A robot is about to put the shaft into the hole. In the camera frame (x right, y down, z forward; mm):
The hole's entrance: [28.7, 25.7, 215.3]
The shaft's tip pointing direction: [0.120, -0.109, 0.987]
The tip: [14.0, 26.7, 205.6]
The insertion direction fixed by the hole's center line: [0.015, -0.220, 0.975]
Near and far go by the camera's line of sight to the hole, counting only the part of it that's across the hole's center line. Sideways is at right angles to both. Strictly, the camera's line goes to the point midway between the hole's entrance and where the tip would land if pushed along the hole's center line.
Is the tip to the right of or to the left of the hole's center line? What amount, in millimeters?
Left, 13.8 mm

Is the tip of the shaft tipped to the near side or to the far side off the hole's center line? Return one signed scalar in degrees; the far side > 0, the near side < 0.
8

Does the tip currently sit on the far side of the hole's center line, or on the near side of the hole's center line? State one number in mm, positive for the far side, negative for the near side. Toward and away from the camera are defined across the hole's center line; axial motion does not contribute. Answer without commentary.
-4.8

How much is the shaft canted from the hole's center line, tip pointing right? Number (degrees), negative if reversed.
4
